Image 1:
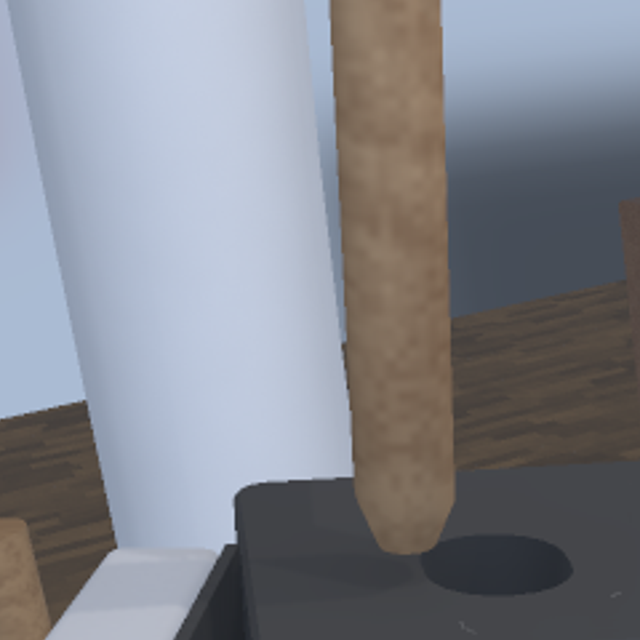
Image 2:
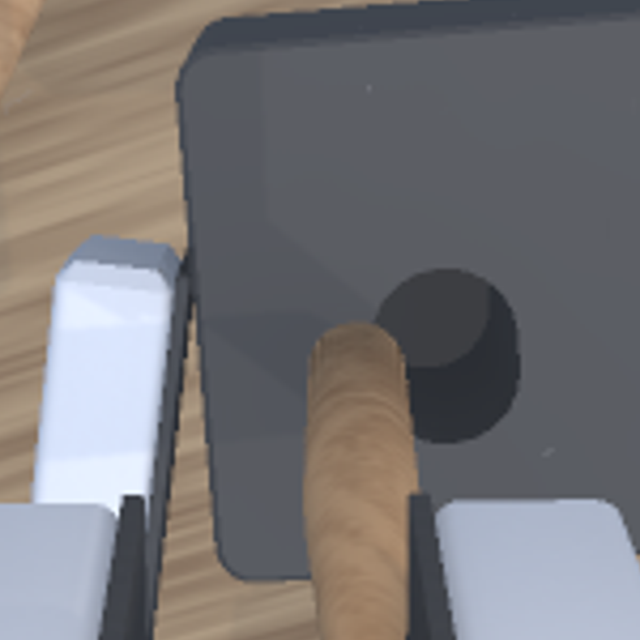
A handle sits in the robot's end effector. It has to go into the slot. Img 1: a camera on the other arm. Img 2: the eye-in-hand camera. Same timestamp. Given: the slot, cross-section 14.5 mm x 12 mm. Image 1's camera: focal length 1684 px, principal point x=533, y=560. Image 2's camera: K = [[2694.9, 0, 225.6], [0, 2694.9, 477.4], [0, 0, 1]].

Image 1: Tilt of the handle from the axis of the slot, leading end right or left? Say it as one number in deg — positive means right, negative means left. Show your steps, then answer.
Leading end at x=406, y=540
30 mm back along its center line: x=391, y=156
If it were straight, that would be at x=396, y=154
The difference has a component of 5.5 px left
At about 13.7 px/mm, that's 5.5 / 13.7 = 0.4 mm
Its tail end leans asin(0.4 / 30) = 1° that way, so its leading end points right
Final answer: 1
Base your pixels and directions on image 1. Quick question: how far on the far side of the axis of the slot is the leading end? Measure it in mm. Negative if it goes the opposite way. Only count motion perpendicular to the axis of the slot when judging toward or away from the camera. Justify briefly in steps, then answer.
Leading end at x=406, y=540, slot at x=495, y=563
Gap along the axis ≈ 2.6 mm
Pushed straight in, it lands at x=406, y=571
Its miss has a component of 6.3 px toward the camera
Scale that way ≈ 4.3 px/mm
Offset = 6.3 / 4.3 = 1.5 mm
Final answer: -1.5
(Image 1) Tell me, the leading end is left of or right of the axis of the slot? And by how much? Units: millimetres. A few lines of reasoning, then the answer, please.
Leading end at x=406, y=540, slot at x=495, y=563
Gap along the axis ≈ 2.6 mm
Pushed straight in, it lands at x=406, y=571
Its miss has a component of 89.1 px left
Scale that way ≈ 12.42 px/mm
Offset = 89.1 / 12.42 = 7.2 mm
Final answer: left, 7.2 mm
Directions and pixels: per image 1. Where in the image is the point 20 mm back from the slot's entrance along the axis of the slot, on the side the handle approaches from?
x=494, y=320
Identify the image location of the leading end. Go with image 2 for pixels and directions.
x=357, y=373
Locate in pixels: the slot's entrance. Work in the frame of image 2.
x=445, y=356
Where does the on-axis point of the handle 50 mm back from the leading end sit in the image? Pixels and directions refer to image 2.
x=363, y=544
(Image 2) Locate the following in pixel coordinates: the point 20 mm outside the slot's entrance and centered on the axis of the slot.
x=460, y=404
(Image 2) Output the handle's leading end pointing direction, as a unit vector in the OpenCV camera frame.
[0.04, -0.25, 0.97]
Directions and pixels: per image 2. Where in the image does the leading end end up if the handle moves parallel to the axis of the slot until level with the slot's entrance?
x=356, y=368
